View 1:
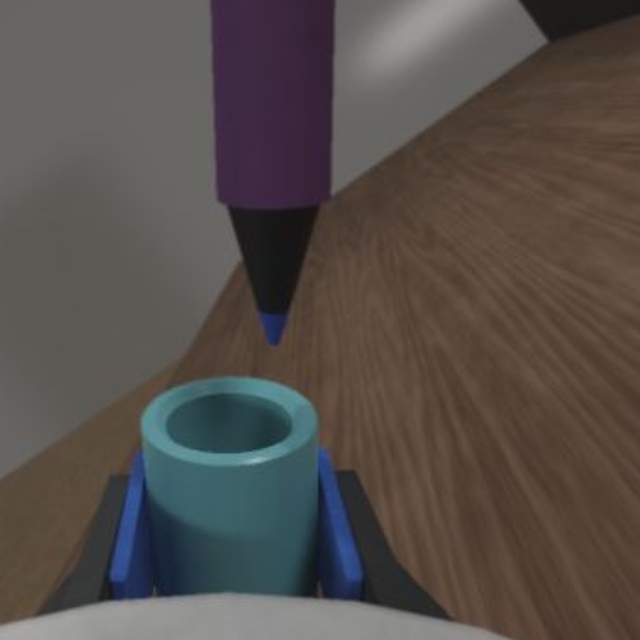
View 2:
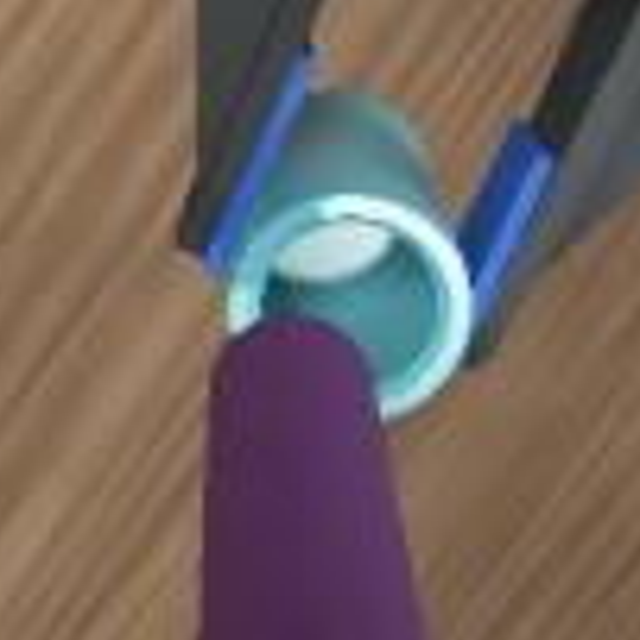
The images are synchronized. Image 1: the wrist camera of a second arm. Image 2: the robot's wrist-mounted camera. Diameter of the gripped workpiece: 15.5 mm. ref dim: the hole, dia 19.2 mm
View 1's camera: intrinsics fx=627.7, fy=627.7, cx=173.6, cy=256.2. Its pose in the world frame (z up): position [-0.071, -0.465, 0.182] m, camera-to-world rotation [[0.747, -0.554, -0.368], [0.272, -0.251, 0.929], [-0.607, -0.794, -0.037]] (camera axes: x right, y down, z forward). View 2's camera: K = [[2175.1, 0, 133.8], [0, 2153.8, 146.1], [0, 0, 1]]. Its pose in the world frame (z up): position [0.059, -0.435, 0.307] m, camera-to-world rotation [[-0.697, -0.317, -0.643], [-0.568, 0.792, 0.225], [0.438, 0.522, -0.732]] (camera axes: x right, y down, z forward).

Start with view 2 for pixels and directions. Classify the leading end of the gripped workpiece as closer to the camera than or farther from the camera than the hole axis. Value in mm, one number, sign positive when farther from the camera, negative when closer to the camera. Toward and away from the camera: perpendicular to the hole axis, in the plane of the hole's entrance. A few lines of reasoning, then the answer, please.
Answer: View 2: leading end at [286, 326], hole at [349, 311]
View 1: leading end at [273, 343], hole at [228, 413]
Let g be the gap along the axis, d the offset away from view 2's camera, and s the offset to the right in view 2
s ≈ -6.8 mm
In view 2 it looks 0.5 mm out along the axis: 0.32 g + 0.95 d + 0.04 s = 0.5
In view 1 it looks 9.8 mm out along the axis: 0.88 g + 0.41 d - 0.24 s = 9.8
Solving: g = 10.6 mm, d = -2.7 mm
Final answer: -2.7
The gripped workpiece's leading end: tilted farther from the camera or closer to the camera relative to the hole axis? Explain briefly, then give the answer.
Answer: If it were straight, the gripped workpiece would be seen about 19° from end-on
It's seen about 17° from end-on
Its rear end leans 19 - 17 = 2° closer to the camera, so its leading end points farther from the camera
Final answer: farther
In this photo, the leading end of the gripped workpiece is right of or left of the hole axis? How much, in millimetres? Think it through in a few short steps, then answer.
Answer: Leading end at [286, 326], hole at [349, 311]
Gap along the axis ≈ 10.6 mm
Pushed straight in, it lands at [284, 294]
Its miss has a component of 63.2 px left
Scale that way ≈ 9.33 px/mm
Offset = 63.2 / 9.33 = 6.8 mm
Final answer: left, 6.8 mm
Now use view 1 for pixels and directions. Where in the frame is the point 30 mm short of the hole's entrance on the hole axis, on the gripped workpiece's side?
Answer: [218, 218]
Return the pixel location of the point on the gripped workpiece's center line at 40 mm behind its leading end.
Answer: [272, 59]
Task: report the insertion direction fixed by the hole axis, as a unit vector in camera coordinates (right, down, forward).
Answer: [0.06, 0.97, 0.24]
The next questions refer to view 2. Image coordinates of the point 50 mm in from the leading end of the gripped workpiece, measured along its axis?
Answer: [300, 502]
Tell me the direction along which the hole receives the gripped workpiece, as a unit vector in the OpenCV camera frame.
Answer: [0.04, -0.24, 0.97]
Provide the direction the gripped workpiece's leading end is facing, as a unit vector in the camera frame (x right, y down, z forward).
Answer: [0.05, -0.20, 0.98]
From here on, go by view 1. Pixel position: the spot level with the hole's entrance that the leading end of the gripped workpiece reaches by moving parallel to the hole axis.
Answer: [275, 409]
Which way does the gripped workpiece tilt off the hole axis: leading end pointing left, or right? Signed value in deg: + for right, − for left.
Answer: -1
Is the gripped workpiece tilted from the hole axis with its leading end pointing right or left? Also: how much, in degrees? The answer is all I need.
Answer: left, 1°
